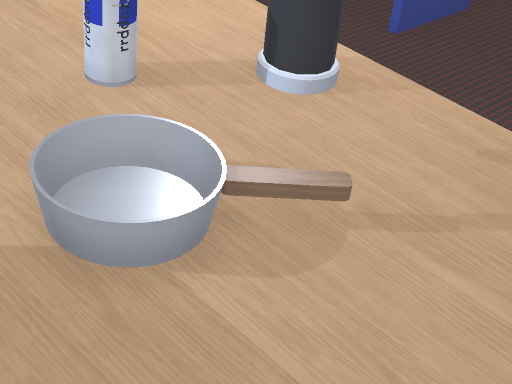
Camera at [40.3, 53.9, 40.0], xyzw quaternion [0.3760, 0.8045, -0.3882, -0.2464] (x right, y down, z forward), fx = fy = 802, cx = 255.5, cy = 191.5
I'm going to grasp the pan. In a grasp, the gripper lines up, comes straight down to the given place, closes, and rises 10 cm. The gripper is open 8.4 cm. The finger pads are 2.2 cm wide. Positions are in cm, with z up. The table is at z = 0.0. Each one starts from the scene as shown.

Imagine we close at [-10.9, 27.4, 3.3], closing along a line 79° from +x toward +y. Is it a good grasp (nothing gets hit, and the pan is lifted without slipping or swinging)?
No.

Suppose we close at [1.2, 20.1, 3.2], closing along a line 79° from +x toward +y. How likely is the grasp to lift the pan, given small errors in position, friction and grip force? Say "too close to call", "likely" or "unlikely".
unlikely
